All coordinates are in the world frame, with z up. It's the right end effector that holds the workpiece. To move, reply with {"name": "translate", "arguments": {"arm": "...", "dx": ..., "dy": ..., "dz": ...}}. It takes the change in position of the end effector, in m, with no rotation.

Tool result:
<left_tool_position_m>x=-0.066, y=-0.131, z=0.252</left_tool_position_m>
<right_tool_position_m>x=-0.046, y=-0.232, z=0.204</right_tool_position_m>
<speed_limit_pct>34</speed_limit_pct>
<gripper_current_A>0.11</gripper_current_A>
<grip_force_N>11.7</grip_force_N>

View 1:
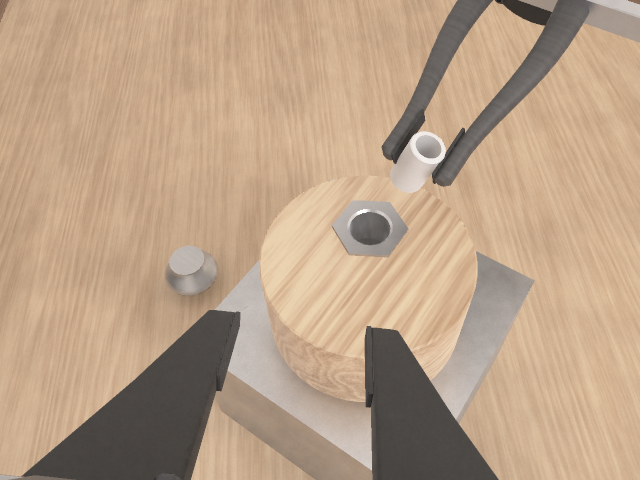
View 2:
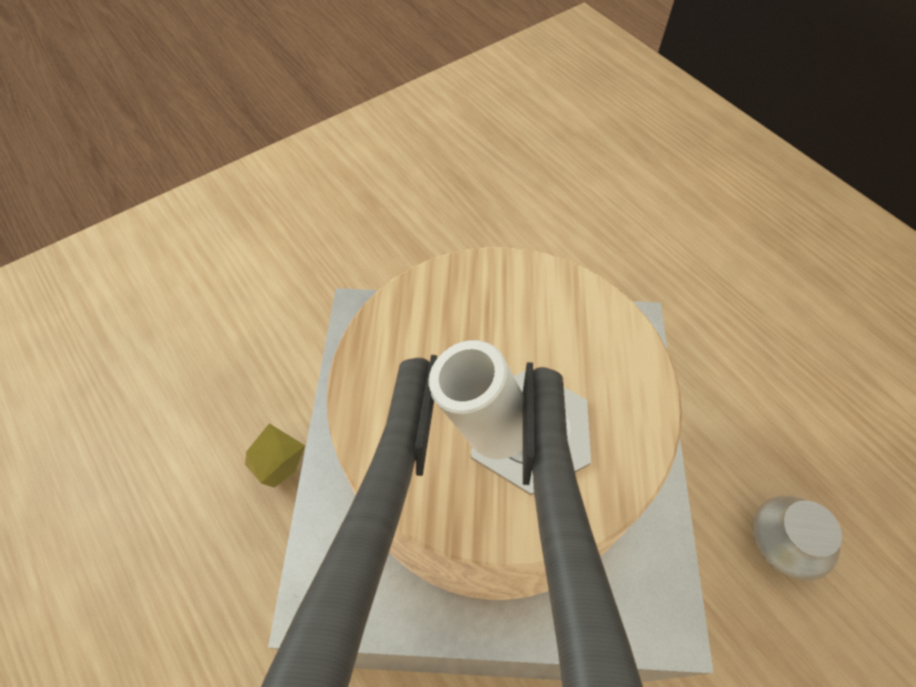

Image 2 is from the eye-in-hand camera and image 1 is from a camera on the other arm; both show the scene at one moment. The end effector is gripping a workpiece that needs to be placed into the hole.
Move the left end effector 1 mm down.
{"name": "translate", "arguments": {"arm": "left", "dx": 0.000, "dy": 0.000, "dz": -0.001}}

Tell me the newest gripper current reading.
0.11 A
